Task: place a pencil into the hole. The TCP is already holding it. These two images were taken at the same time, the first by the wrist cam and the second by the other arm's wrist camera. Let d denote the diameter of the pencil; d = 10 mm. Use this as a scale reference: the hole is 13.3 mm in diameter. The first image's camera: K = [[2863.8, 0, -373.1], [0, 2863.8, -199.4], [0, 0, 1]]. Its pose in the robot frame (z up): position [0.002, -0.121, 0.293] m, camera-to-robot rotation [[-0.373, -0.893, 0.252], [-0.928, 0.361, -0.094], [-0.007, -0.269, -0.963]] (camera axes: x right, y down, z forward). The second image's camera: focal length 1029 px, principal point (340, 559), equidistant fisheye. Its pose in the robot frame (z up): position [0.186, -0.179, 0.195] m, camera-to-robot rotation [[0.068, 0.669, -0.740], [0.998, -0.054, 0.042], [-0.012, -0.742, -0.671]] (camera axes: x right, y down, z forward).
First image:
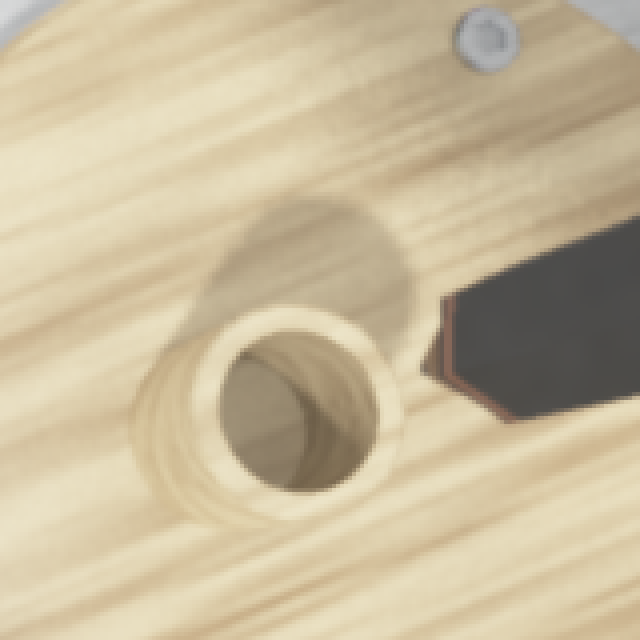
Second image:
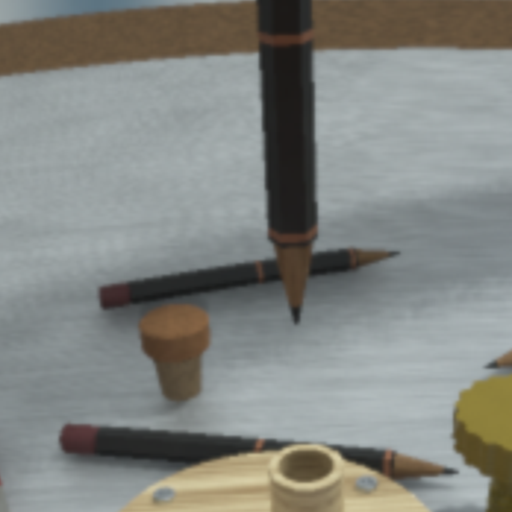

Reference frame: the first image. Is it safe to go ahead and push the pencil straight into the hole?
Yes. It's lined up and straight, so slide it straight in.
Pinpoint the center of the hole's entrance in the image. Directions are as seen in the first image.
(298, 411)
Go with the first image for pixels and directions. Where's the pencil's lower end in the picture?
(426, 368)
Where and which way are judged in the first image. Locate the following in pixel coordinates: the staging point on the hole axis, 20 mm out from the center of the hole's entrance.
(356, 394)
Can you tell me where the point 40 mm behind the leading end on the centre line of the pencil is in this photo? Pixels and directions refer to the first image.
(612, 313)
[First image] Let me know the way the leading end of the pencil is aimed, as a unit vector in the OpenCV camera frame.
[0.01, 0.27, 0.96]
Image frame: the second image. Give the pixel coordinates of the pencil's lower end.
(296, 323)
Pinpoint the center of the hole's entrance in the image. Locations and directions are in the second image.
(305, 465)
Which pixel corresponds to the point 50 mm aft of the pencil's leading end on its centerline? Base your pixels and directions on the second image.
(287, 96)
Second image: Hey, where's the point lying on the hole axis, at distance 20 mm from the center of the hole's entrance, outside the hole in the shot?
(303, 393)
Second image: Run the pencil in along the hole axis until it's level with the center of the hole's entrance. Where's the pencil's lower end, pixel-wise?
(302, 466)
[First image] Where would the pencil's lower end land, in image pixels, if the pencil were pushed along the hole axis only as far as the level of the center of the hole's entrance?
(306, 404)
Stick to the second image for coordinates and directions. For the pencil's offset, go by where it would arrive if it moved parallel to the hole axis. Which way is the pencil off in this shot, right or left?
It's off to the left.
